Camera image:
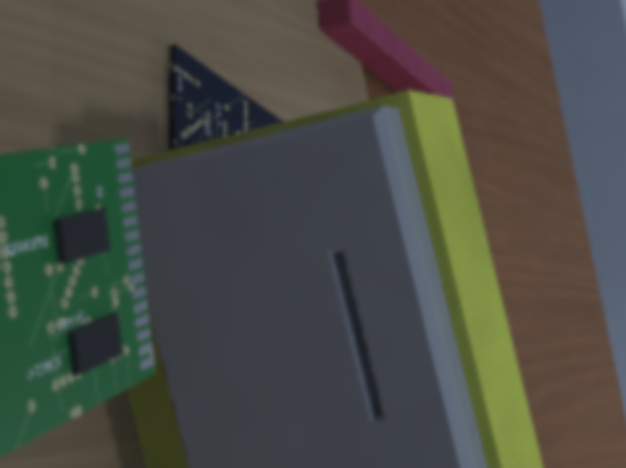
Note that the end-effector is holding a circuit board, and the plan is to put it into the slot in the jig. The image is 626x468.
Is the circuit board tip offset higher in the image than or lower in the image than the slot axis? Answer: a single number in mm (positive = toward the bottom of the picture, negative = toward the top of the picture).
-19.1
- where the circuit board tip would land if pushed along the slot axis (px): (357, 236)
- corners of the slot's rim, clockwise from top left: (331, 253), (340, 250), (382, 417), (372, 419)
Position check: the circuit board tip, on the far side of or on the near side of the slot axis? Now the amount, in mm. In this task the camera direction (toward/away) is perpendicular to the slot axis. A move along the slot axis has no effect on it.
near side, 3.9 mm
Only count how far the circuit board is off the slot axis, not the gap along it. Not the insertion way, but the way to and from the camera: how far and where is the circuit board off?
3.9 mm too close to the camera
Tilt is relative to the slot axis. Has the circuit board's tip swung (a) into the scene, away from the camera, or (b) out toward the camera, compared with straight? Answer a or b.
a
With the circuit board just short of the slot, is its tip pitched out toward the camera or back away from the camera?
Back away from the camera
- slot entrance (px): (356, 335)
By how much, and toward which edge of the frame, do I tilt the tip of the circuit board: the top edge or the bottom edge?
8° toward the bottom edge
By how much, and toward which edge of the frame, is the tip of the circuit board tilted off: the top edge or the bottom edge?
8° toward the top edge
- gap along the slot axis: 66.3 mm
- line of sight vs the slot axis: 26°
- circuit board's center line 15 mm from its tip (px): (78, 277)
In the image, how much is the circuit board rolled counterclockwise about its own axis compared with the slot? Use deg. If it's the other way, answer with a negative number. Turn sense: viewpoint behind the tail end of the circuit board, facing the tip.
-12
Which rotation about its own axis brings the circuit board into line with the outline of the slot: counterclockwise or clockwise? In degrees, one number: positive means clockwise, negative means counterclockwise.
-12
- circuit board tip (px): (136, 257)
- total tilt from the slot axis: 10°
